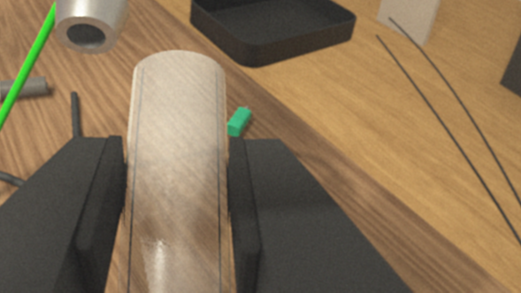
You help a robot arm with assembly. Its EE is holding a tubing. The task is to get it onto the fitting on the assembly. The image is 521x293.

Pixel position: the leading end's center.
[179, 76]
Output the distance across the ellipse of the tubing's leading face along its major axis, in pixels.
91 px
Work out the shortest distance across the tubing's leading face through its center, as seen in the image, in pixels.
49 px
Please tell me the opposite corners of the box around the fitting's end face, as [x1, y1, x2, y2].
[55, 15, 117, 54]
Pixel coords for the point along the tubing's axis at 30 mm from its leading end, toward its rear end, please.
[174, 260]
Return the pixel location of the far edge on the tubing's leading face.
[173, 98]
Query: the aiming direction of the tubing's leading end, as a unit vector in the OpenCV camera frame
[-0.01, -0.82, 0.58]
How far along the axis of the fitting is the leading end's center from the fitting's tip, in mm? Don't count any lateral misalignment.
0.2 mm
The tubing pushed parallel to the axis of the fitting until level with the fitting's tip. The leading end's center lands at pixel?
[179, 75]
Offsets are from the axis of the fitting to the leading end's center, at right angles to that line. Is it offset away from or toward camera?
Away
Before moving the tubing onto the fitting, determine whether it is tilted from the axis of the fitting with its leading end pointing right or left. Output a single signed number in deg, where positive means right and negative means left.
-0.6
